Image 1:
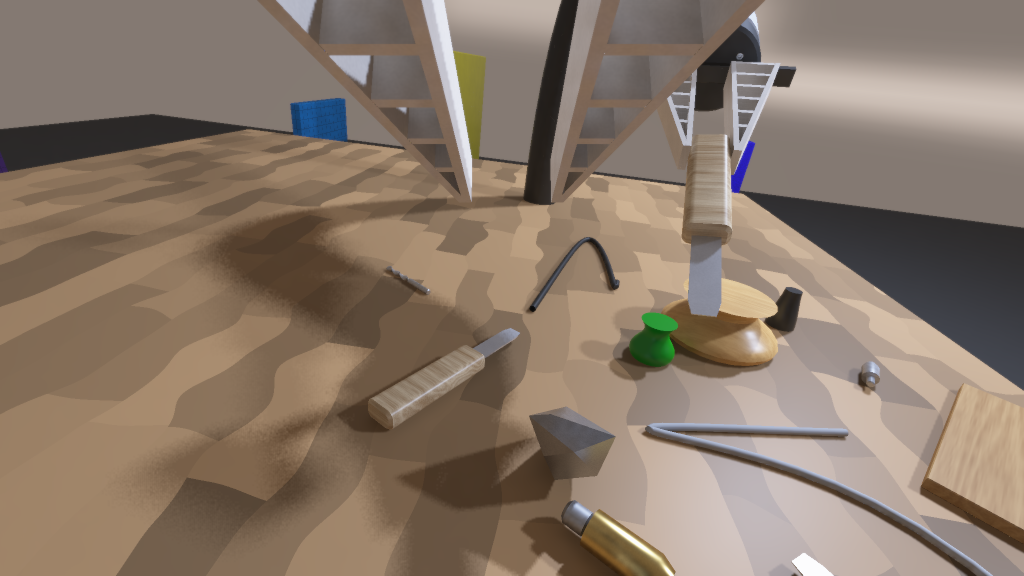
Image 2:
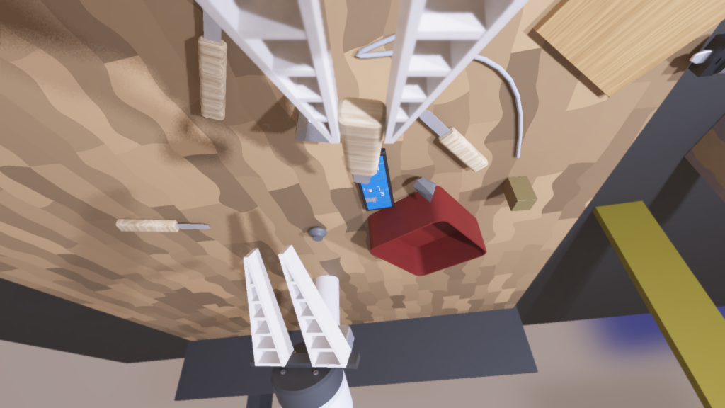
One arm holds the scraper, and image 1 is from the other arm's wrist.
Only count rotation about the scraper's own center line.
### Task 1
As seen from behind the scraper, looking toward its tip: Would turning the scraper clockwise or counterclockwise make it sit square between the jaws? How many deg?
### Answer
Counterclockwise, 6 degrees
